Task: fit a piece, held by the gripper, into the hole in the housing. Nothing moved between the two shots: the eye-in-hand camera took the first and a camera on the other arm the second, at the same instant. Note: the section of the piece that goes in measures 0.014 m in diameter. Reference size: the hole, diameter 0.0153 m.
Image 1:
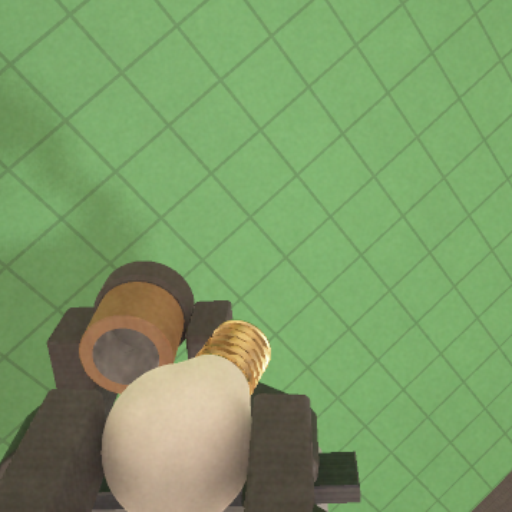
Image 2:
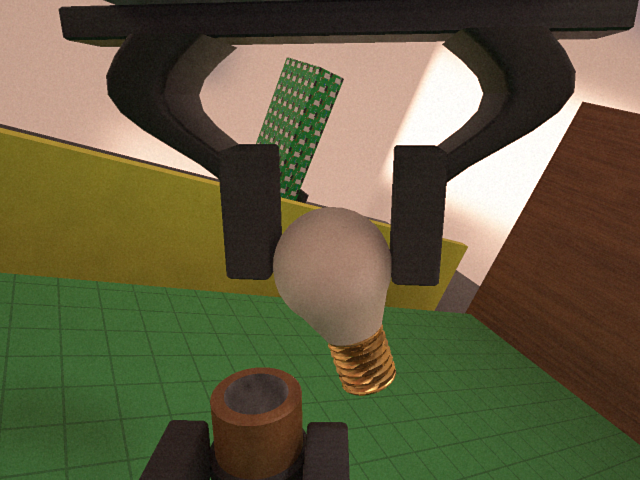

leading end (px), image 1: (242, 345)
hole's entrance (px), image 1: (125, 357)
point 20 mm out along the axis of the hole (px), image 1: (100, 420)
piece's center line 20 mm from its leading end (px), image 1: (204, 404)
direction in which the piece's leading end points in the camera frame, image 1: [0.33, -0.30, 0.89]
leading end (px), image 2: (369, 378)
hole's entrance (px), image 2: (256, 392)
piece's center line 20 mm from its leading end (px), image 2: (345, 306)
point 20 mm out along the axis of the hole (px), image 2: (252, 317)
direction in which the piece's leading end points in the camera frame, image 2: [0.30, 0.92, 0.25]
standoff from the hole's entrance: 2.1 mm
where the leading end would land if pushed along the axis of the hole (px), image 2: (369, 385)
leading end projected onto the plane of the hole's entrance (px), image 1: (243, 339)
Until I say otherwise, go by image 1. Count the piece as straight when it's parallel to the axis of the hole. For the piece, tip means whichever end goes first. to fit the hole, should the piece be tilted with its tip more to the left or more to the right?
left
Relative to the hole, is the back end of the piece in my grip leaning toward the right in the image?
No
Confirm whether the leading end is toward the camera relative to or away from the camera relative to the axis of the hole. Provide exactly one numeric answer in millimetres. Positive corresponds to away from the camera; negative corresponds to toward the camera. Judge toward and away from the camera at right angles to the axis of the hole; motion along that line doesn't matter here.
-12.0
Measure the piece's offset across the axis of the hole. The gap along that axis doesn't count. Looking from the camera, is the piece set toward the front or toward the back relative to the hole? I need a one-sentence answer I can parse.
It is set toward the front.
